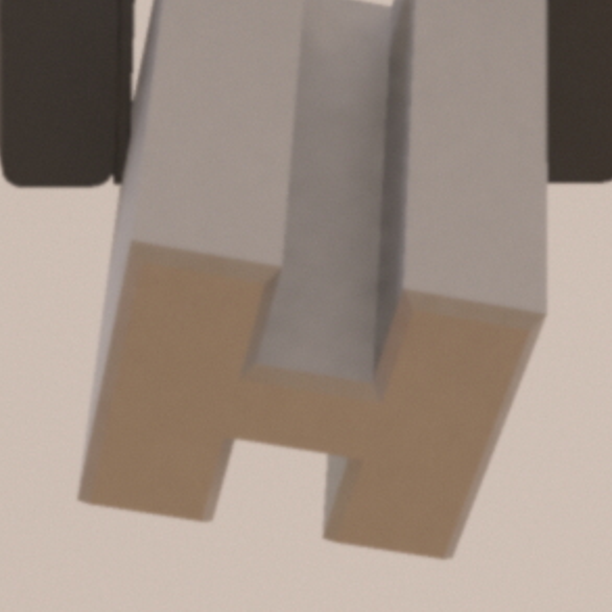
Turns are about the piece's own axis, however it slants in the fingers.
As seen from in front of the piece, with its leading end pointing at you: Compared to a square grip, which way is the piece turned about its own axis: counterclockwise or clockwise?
clockwise

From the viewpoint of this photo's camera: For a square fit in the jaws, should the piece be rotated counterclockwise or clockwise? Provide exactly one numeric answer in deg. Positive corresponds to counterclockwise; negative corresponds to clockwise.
+6

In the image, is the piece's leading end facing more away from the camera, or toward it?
toward

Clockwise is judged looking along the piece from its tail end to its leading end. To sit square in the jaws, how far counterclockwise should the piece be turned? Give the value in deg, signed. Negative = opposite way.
-6

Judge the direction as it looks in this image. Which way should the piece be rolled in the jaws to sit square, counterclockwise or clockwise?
counterclockwise
